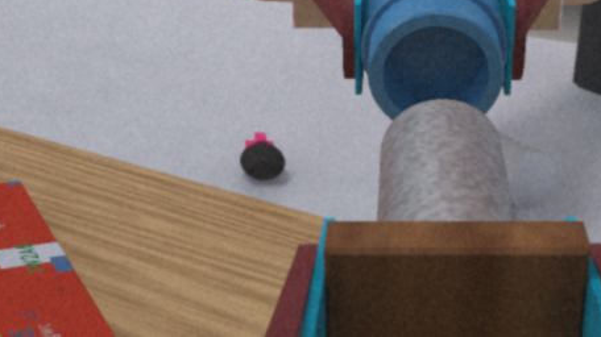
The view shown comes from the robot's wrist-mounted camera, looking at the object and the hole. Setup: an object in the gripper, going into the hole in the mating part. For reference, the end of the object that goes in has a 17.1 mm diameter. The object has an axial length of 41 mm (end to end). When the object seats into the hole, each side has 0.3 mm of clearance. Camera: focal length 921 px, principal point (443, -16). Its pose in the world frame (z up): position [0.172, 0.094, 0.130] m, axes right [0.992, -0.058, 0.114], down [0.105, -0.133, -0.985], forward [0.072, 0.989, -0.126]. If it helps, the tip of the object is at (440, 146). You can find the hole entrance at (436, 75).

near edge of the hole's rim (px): (433, 26)
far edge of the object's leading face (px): (443, 185)
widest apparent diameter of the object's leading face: 93 px
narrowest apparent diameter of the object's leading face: 80 px
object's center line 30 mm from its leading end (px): (449, 284)
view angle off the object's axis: 31°
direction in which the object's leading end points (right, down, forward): [-0.04, -0.36, 0.93]
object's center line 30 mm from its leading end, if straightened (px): (449, 285)
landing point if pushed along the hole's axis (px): (436, 75)

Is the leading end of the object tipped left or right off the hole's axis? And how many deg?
0°

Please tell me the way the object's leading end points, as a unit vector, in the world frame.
[-0.01, 0.97, 0.23]

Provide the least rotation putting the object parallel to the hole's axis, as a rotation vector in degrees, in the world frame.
[0, 0, 0]

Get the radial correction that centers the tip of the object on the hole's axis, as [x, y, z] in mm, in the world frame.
[0.0, 0.0, 0.0]

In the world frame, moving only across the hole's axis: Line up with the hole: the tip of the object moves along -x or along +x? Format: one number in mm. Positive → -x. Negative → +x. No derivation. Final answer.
0.0
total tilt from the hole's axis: 0°
